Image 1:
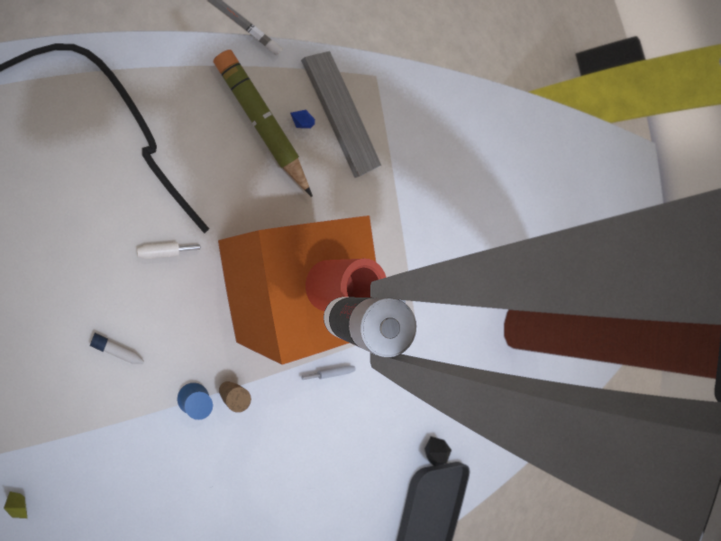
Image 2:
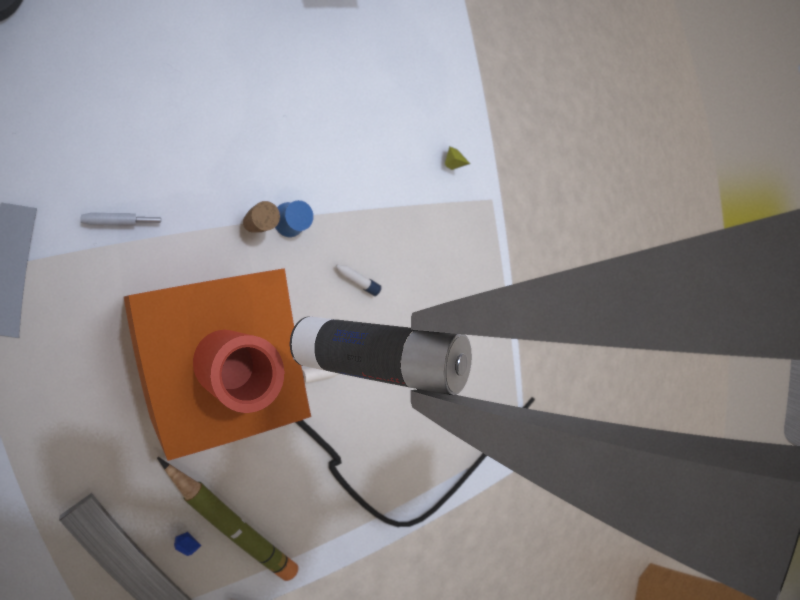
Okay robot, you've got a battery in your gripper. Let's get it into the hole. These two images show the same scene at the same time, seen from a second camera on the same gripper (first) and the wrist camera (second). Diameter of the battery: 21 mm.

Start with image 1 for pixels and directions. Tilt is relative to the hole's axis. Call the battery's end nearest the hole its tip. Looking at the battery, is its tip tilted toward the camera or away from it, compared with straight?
away
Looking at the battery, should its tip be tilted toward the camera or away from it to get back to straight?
toward
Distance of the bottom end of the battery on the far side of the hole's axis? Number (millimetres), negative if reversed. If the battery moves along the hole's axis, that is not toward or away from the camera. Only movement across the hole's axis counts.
-20
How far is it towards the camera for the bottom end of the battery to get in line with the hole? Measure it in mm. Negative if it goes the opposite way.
-20
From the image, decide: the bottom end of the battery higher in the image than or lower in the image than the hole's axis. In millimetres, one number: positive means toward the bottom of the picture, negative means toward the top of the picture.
17
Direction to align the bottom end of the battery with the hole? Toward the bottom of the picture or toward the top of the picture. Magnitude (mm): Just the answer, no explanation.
17 mm up
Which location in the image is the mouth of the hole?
[365, 287]
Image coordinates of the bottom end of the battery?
[343, 317]
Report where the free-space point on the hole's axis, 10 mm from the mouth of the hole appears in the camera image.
[376, 288]
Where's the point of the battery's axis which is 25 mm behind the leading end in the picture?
[356, 320]
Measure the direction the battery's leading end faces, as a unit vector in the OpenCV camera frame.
[-0.27, 0.06, 0.96]
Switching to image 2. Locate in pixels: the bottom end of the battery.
[307, 341]
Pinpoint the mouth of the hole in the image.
[248, 374]
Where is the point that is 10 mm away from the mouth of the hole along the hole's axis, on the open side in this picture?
[255, 378]
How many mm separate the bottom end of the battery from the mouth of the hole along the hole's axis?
12 mm
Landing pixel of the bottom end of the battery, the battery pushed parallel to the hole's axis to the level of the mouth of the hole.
[295, 339]
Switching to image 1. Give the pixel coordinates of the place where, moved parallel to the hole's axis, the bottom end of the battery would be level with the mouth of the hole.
[331, 315]
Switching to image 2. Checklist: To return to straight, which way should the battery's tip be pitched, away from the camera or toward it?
The tip should be pitched 20° away from the camera.
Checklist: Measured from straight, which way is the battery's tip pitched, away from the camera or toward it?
The tip is pitched 20° toward the camera.
